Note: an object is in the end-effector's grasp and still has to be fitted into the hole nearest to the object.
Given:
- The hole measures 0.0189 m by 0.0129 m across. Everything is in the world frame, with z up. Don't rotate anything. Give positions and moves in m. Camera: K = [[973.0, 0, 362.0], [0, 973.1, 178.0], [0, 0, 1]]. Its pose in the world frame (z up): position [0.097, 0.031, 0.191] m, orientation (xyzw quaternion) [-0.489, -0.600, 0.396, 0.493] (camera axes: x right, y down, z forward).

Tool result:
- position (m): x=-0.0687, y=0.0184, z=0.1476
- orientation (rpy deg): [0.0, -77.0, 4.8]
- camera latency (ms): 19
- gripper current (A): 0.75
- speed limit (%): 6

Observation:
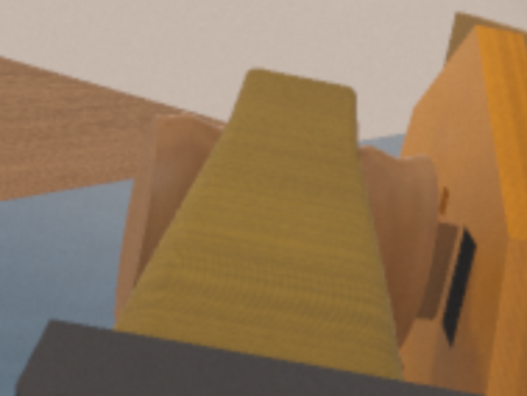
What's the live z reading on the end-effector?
0.1476 m
